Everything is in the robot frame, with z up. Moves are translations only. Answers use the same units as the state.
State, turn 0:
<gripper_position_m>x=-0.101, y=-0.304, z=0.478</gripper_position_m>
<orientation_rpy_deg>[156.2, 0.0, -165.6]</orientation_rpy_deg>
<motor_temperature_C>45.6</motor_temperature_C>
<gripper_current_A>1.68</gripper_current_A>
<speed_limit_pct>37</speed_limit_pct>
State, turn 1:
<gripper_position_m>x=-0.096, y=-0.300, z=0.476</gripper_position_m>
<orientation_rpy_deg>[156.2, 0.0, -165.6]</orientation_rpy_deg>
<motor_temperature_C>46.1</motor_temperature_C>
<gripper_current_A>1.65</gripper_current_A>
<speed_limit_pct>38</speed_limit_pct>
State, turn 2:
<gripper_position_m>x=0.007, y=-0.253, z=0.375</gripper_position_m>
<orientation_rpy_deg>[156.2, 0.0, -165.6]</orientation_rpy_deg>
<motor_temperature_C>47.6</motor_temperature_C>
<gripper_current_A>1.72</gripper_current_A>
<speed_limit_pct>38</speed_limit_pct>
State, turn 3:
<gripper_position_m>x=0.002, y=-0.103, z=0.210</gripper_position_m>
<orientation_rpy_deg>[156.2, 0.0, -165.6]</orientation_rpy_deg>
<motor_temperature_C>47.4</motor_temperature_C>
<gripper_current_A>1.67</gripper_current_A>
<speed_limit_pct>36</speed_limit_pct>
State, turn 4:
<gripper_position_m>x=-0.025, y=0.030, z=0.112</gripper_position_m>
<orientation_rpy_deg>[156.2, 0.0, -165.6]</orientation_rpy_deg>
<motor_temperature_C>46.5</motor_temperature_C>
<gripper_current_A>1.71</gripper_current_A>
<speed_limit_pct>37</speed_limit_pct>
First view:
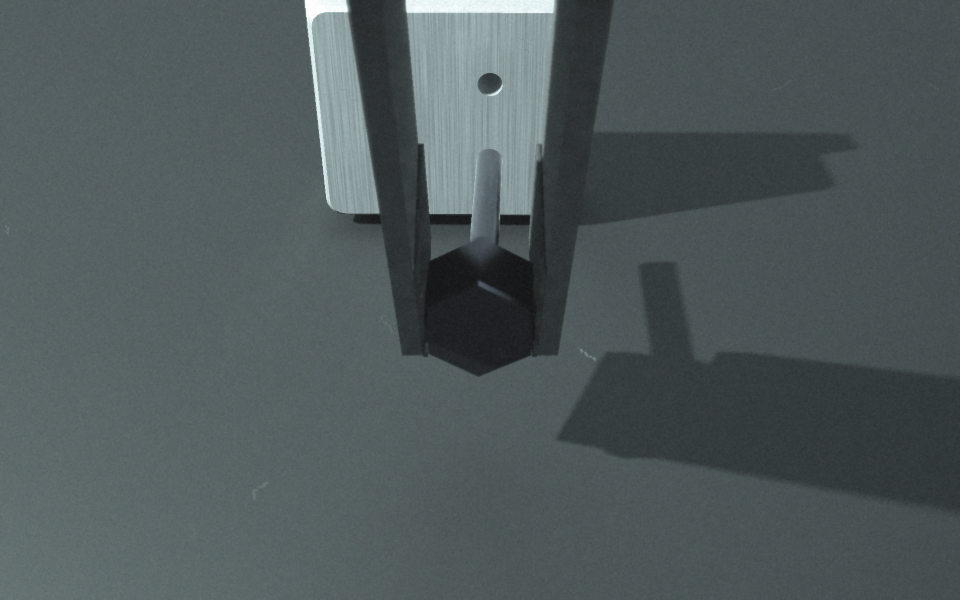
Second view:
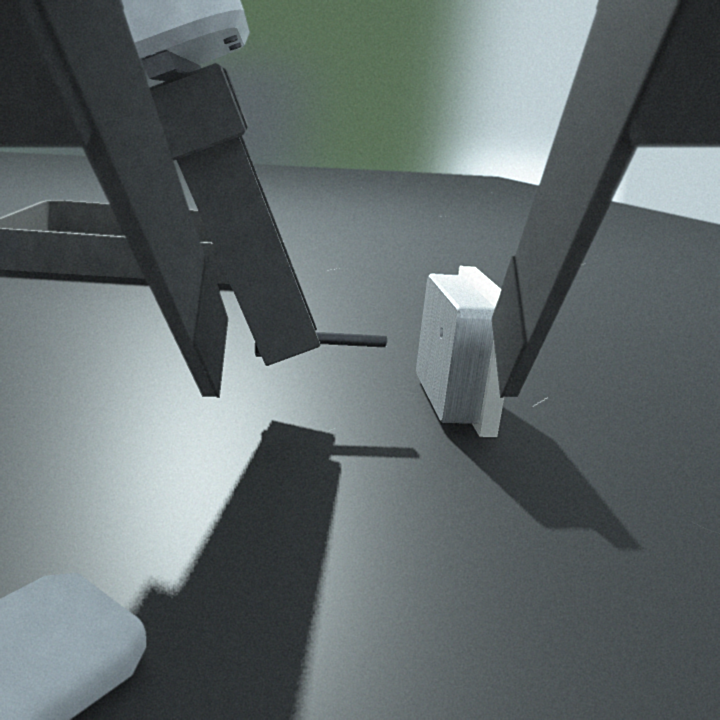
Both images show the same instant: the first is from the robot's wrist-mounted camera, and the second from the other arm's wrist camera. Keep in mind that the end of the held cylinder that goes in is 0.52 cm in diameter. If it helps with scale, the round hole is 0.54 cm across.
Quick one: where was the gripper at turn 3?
x=0.002, y=-0.103, z=0.210
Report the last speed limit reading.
37%
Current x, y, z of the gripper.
x=-0.025, y=0.030, z=0.112
